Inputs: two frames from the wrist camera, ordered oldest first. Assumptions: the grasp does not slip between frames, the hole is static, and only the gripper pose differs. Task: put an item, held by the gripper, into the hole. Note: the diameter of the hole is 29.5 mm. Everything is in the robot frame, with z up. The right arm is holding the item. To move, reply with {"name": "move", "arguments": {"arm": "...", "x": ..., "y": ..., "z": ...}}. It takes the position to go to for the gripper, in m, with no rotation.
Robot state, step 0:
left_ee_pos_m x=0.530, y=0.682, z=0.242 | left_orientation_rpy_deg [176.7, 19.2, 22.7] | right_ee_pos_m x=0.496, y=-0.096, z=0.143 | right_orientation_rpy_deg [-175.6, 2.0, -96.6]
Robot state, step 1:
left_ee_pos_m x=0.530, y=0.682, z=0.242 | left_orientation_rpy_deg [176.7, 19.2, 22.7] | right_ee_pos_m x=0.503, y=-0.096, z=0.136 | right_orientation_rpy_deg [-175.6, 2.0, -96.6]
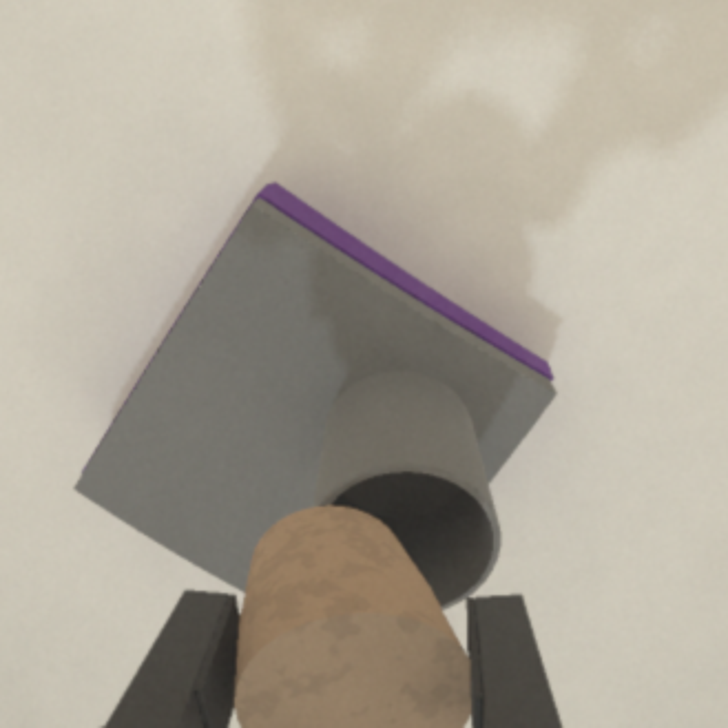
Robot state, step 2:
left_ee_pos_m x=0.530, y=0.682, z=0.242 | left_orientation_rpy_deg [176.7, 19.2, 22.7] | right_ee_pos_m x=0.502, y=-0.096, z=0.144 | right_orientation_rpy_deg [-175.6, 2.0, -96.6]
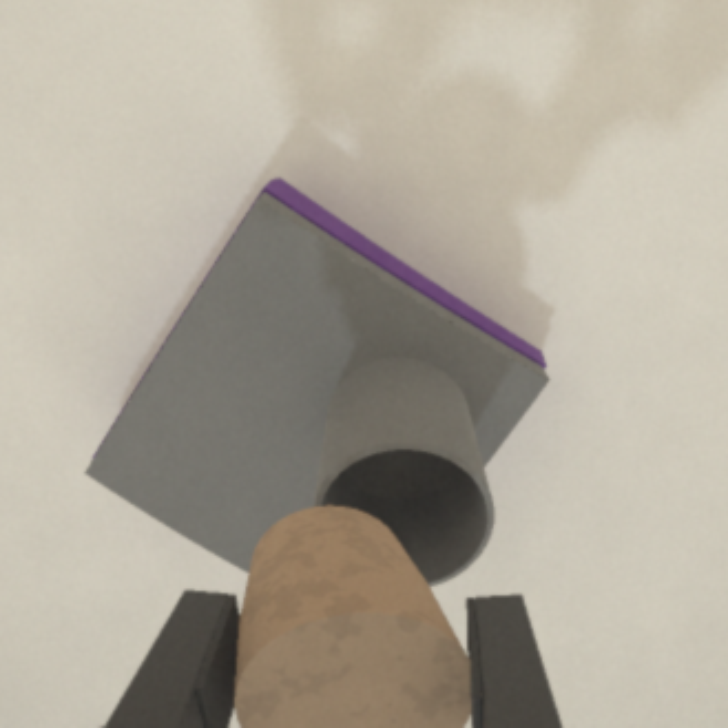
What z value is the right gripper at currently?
0.144
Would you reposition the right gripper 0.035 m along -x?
{"name": "move", "arguments": {"arm": "right", "x": 0.467, "y": -0.096, "z": 0.144}}
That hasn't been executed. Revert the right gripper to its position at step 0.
{"name": "move", "arguments": {"arm": "right", "x": 0.496, "y": -0.096, "z": 0.143}}
